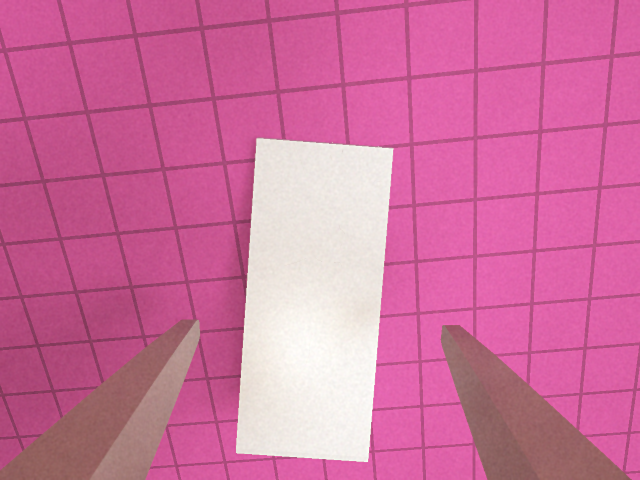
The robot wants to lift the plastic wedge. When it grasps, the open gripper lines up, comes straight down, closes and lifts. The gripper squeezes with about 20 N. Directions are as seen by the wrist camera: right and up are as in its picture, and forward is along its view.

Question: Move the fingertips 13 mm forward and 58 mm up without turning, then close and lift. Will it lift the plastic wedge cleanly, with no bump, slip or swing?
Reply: No.

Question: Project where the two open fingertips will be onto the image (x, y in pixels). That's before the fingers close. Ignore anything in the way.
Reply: (212, 118) and (431, 122)

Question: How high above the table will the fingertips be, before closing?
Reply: 13 mm

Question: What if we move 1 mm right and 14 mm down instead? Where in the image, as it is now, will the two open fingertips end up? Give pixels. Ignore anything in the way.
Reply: (204, 378) and (446, 383)
